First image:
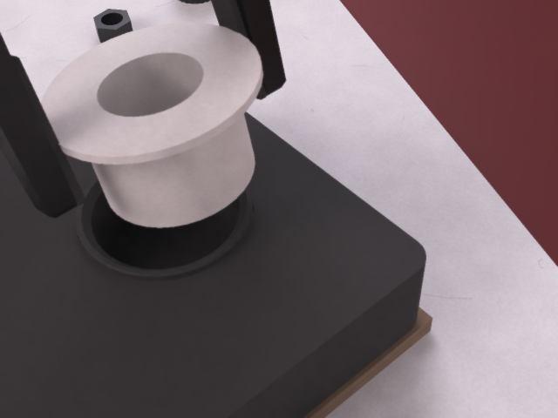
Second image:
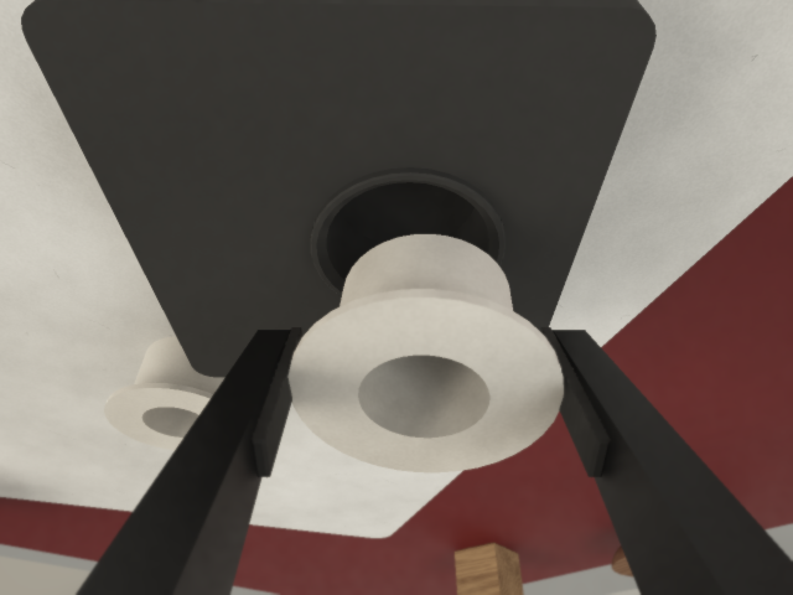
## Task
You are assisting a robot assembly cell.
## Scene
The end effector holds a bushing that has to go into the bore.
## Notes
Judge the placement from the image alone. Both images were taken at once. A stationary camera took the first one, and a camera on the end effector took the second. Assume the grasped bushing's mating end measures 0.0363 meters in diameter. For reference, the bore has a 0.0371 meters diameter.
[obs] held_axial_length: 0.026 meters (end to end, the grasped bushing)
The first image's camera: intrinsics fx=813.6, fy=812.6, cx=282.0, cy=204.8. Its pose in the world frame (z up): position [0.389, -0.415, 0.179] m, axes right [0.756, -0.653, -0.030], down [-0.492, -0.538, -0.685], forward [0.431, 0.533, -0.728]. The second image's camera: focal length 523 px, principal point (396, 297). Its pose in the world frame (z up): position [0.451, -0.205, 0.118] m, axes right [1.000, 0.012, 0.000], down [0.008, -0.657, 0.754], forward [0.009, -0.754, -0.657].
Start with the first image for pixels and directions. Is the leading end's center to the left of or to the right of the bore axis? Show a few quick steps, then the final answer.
Leading end at (180, 173), bore at (164, 205)
Gap along the axis ≈ 11.3 mm
Pushed straight in, it lands at (185, 205)
Its miss has a component of 20.7 px right
Scale that way ≈ 4.06 px/mm
Offset = 20.7 / 4.06 = 5.1 mm
So: right

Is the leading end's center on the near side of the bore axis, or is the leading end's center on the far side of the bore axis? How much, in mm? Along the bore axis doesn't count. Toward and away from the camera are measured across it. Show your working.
The first image: leading end at (180, 173), bore at (164, 205)
The second image: leading end at (425, 303), bore at (407, 255)
Let g be the gap along the axis, d the offset away from the first image's camera, and s the offset to the right in the first image
s ≈ 5.1 mm
In the first image it looks 6.9 mm out along the axis: 0.7 g + 0.72 d - 0.01 s = 6.9
In the second image it looks 10.6 mm out along the axis: 0.7 g - 0.62 d + 0.36 s = 10.6
Solving: g = 11.3 mm, d = -1.4 mm
So: 1.4 mm to the near side

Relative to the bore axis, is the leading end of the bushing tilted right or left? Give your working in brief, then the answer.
Leading end at (180, 173)
20 mm back along its center line: (157, 106)
If it were straight, that would be at (169, 108)
The difference has a component of 10.7 px left
At about 4.56 px/mm, that's 10.7 / 4.56 = 2.3 mm
Its back end leans asin(2.3 / 20) = 7° that way, so its leading end points right
So: right
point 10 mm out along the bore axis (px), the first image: (158, 177)
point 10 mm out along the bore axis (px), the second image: (408, 287)
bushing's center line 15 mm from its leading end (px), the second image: (424, 354)
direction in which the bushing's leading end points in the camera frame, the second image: [0.06, -0.66, 0.75]
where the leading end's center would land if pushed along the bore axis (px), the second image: (424, 266)

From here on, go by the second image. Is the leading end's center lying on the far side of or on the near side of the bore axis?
far side
